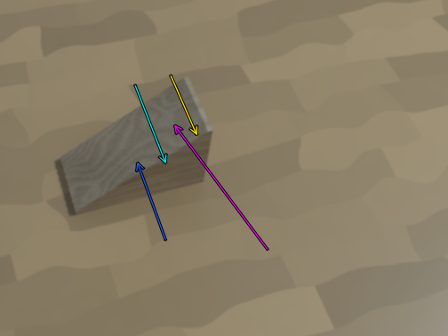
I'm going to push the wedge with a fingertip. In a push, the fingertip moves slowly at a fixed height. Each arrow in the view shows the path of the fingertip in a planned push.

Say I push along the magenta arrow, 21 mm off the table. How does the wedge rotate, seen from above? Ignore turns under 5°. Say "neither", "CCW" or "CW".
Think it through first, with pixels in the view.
The push goes from (267, 249) to (175, 125).
In the view, it goes mostly up.
The center of mass is at (149, 149). Projected to the push's height, it's at (150, 139).
The push's line passes right of the center of mass.
Pushing up, right of the center of mass, turns it counterclockwise.
Answer: CCW
